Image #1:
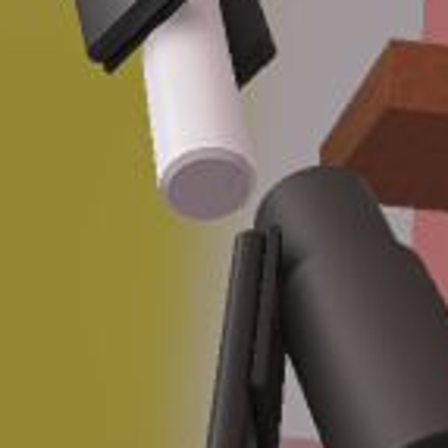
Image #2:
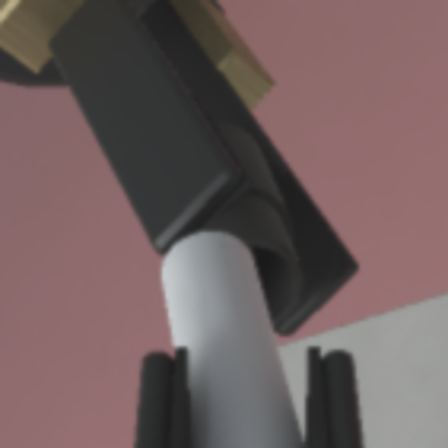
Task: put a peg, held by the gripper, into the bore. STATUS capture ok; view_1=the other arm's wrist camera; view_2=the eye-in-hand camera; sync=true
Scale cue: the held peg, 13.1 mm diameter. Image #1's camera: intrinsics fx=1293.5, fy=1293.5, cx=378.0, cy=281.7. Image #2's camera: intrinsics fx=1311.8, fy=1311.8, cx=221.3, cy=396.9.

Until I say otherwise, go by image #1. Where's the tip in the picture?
(208, 189)
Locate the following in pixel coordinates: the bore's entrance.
(314, 216)
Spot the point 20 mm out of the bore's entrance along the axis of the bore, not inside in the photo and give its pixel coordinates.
(276, 135)
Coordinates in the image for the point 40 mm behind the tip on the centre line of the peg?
(180, 24)
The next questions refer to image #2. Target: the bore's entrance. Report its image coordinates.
(251, 287)
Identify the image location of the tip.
(207, 267)
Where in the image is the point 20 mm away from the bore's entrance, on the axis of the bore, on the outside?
(271, 348)
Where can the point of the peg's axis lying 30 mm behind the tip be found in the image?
(236, 397)
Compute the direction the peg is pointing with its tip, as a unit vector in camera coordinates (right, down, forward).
[-0.13, -0.61, 0.78]
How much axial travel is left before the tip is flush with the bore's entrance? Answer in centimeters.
1.10 cm
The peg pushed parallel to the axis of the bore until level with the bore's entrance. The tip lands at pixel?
(198, 237)
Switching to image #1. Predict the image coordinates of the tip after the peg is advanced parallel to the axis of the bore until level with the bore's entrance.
(226, 237)
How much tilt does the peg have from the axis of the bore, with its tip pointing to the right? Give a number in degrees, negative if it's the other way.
-7
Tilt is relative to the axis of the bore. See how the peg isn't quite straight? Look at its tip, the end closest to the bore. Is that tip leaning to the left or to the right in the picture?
Left
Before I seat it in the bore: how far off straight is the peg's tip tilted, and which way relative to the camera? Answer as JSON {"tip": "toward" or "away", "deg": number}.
{"tip": "away", "deg": 4}
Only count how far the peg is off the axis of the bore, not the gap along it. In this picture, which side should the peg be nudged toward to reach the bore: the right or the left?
It should be nudged toward the right.
